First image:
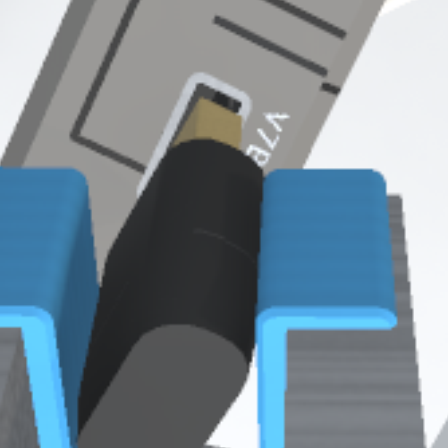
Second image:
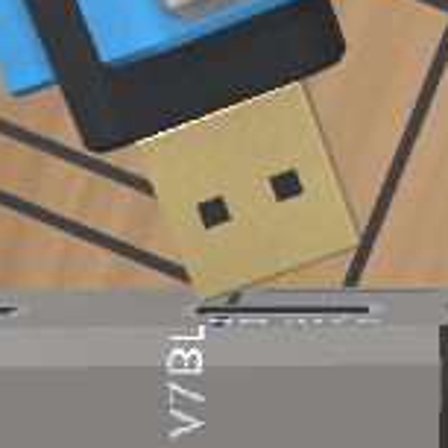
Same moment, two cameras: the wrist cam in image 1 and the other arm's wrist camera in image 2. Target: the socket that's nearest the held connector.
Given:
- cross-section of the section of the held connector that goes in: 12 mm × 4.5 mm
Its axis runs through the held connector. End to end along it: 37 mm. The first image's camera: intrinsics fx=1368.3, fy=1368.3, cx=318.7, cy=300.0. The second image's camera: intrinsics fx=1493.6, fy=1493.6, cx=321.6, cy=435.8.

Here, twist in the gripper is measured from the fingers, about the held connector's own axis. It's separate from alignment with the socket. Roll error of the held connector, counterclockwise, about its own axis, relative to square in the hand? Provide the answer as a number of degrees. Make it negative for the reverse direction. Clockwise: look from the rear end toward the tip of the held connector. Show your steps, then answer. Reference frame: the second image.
Across its tip, its midline runs from [202, 297] to [362, 240]
Square in the fingers, that would run from [208, 304] to [352, 235]
So it's rolled about 29° clockwise
Answer: -29

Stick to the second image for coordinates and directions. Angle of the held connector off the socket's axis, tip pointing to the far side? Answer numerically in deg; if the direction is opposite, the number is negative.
6

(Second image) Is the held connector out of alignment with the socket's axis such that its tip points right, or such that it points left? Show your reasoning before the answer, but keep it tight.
Tip at [281, 269]
10 mm back along its center line: [229, 134]
If it were straight, that would be at [279, 123]
The difference has a component of 50.0 px left
At about 14.59 px/mm, that's 50.0 / 14.59 = 3.4 mm
Its rear end leans asin(3.4 / 10) = 20° that way, so its tip points right
Answer: right
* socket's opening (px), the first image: [193, 148]
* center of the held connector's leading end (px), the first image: [193, 154]
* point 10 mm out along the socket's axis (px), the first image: [191, 168]
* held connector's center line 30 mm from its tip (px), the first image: [168, 354]
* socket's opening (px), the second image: [282, 309]
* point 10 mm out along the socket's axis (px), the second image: [280, 166]
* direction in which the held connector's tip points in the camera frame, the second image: [0.35, 0.89, 0.29]
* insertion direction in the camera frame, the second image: [0.01, 0.98, 0.21]
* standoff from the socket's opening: 2.9 mm
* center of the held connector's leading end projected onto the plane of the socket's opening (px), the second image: [282, 310]
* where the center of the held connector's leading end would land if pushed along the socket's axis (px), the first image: [194, 149]
